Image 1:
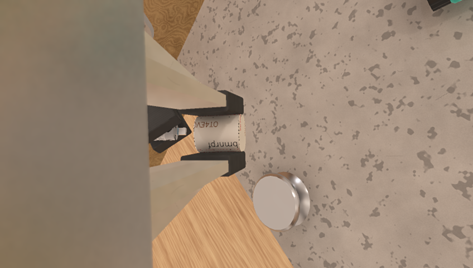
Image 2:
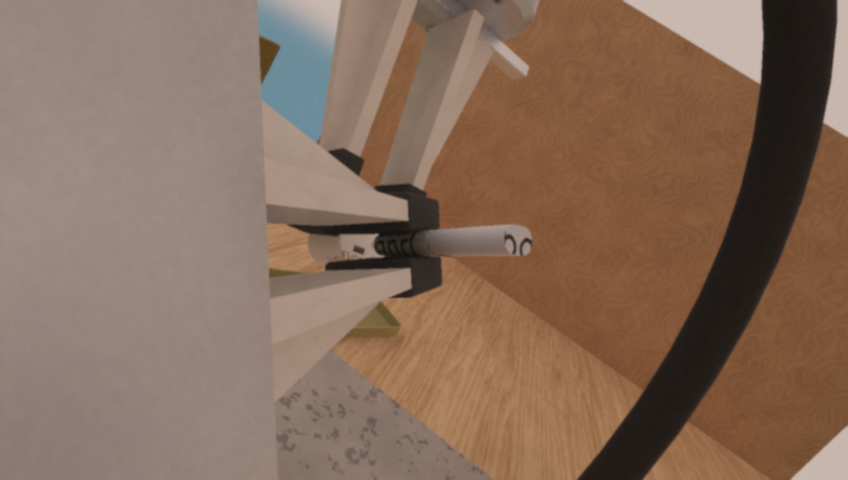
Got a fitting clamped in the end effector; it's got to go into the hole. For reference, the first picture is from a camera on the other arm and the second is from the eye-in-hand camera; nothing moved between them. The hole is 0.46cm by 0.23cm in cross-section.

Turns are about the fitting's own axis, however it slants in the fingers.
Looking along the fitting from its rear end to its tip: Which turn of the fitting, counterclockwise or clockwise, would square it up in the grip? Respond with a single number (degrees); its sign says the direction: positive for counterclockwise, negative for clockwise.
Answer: +9
